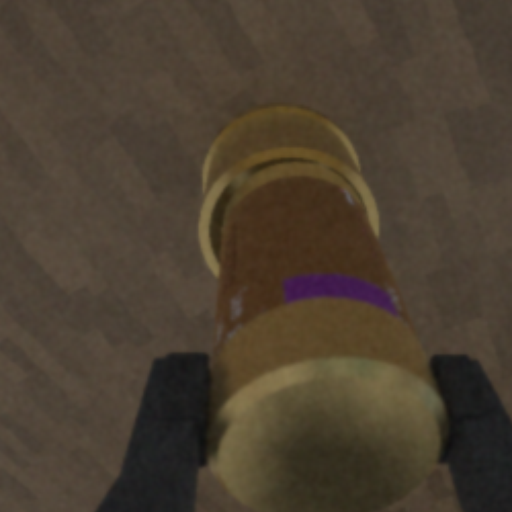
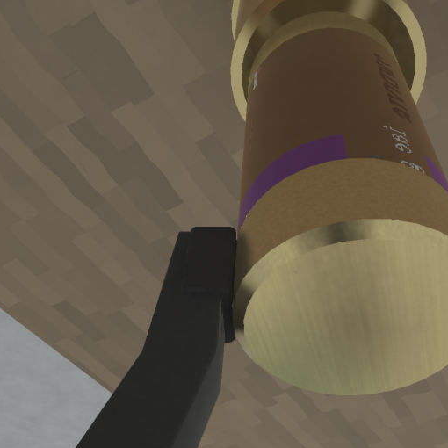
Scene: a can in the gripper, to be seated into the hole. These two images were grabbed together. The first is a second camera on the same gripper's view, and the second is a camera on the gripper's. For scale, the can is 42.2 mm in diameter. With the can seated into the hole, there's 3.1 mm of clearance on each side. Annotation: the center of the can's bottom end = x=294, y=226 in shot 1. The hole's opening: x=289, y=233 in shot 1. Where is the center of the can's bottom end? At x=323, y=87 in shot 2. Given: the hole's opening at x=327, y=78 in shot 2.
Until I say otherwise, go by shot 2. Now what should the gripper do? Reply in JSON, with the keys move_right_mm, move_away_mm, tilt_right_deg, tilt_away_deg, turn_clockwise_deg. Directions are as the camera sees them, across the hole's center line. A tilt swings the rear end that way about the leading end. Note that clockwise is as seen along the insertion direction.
{"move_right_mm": 1.7, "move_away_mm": -2.2, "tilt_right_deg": 0, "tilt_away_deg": 0, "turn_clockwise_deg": 0}
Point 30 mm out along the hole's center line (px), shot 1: x=297, y=284
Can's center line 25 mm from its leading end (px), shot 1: x=301, y=267
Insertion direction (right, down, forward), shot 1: [0.00, -0.67, 0.74]
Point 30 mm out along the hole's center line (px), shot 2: x=337, y=131
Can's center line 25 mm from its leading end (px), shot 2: x=329, y=131
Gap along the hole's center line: 0.2 mm
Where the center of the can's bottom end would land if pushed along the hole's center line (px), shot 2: x=323, y=86
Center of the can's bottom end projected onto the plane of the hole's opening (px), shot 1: x=294, y=225

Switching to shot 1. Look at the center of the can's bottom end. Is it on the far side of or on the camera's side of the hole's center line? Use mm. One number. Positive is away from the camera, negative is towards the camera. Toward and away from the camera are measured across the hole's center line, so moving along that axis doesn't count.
-2.2
